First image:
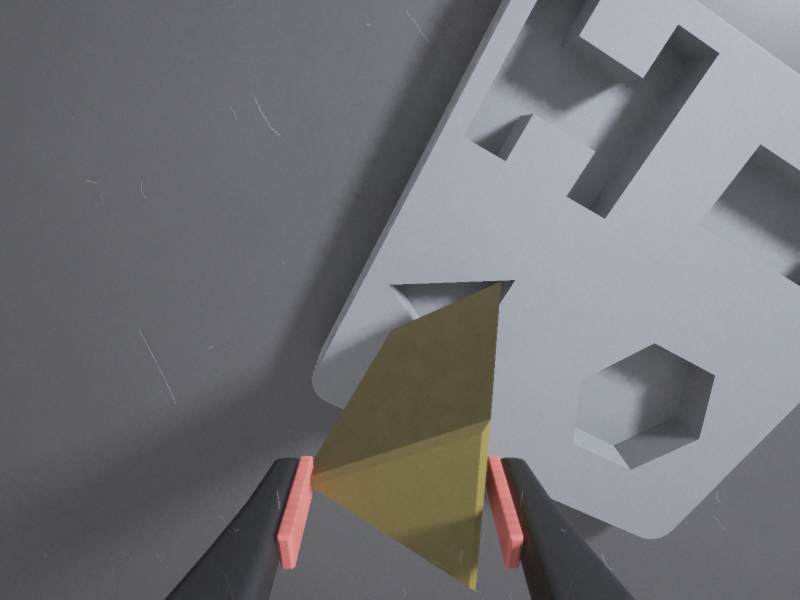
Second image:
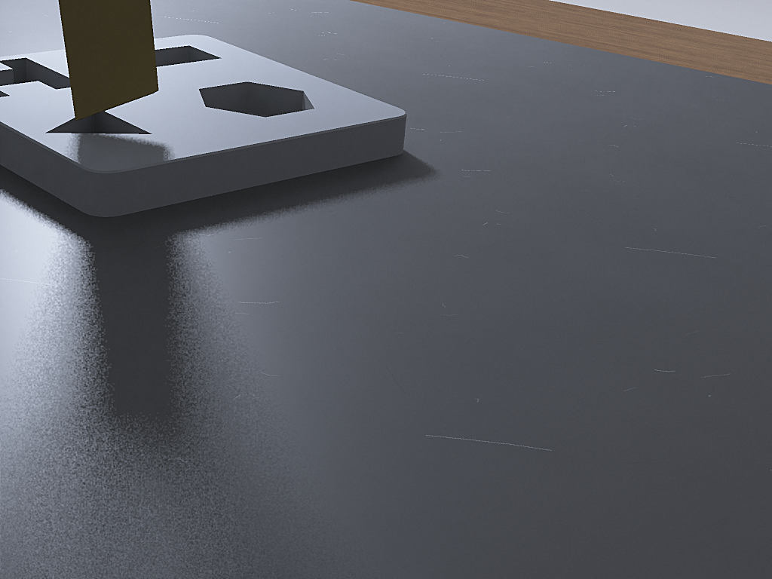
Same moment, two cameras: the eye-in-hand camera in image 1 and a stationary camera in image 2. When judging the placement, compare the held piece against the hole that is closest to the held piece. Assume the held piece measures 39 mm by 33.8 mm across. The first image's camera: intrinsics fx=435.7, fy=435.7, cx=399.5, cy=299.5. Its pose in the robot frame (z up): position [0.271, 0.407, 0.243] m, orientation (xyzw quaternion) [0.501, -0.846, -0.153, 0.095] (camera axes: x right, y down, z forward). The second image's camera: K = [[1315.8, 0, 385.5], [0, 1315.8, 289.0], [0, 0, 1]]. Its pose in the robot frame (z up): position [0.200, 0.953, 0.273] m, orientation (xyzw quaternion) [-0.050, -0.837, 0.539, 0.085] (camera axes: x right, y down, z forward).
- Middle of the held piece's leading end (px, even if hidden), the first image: [460, 335]
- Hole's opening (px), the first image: [451, 316]
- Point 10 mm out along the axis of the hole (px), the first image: [455, 328]
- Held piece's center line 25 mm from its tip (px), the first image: [450, 374]
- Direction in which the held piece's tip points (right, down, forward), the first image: [0.23, -0.35, 0.91]
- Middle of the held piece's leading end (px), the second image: [103, 97]
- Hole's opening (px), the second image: [98, 124]
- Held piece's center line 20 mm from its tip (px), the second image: [98, 53]
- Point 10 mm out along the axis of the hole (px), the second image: [98, 100]
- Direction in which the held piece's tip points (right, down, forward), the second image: [-0.02, 0.79, 0.61]
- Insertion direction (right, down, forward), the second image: [-0.09, 0.91, 0.41]
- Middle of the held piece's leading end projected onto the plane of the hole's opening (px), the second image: [103, 124]
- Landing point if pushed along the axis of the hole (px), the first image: [455, 320]
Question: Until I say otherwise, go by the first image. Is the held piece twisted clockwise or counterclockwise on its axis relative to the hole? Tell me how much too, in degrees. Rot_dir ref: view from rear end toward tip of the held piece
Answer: 28° counterclockwise
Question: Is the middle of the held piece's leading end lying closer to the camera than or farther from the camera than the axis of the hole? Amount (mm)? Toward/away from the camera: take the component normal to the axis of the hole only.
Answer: 2.1 mm farther
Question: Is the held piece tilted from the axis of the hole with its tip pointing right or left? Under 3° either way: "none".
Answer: Right
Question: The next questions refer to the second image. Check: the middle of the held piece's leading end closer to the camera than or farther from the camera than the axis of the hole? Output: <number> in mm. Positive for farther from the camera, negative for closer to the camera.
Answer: 0.4
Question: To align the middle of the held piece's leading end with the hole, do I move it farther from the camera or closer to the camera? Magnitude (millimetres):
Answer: 0.4 mm closer
